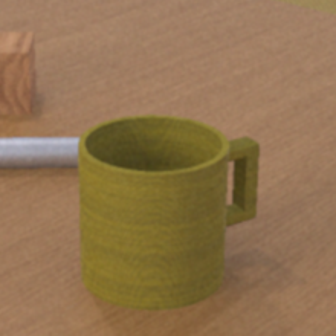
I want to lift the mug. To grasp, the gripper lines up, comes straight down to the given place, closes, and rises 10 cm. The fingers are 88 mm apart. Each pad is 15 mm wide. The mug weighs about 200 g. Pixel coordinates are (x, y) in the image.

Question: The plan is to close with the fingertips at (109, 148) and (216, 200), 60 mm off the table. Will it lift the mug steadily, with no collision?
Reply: Yes
